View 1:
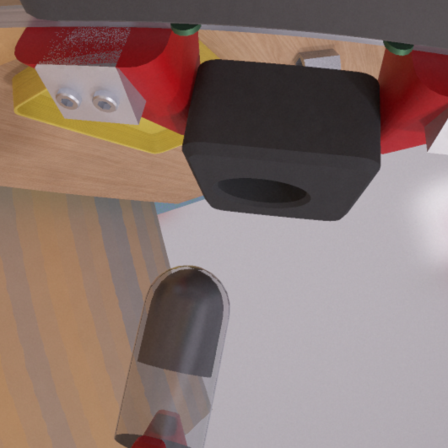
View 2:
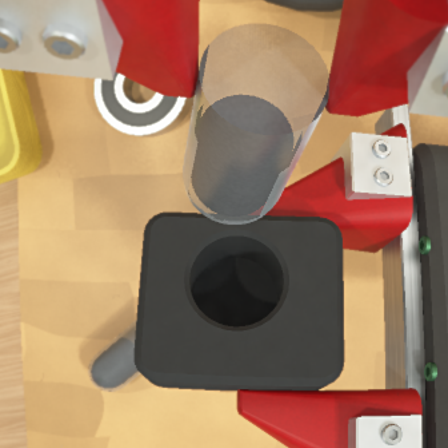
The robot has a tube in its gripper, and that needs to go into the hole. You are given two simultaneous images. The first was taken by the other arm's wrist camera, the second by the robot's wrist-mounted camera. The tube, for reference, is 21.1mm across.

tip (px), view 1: [196, 267]
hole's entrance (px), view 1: [261, 194]
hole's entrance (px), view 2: [236, 279]
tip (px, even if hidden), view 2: [227, 193]
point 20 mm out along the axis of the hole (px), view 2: [239, 256]
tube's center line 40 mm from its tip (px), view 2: [259, 96]
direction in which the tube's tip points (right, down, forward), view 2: [-0.11, 0.51, 0.85]
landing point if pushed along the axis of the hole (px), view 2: [226, 222]
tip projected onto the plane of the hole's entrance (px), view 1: [207, 192]

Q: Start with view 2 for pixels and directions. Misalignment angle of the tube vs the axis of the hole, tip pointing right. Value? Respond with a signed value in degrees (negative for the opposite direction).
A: -7

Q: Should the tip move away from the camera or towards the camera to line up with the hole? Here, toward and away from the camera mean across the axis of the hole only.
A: towards

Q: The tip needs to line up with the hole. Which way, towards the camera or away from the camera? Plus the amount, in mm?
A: towards, 14 mm

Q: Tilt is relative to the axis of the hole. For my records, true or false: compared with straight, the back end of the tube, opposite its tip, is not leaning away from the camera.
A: False

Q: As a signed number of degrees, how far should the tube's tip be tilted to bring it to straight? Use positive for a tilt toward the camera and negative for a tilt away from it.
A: -3°

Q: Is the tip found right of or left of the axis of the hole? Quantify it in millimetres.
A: left, 3 mm

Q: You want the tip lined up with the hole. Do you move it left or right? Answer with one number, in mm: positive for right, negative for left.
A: +3
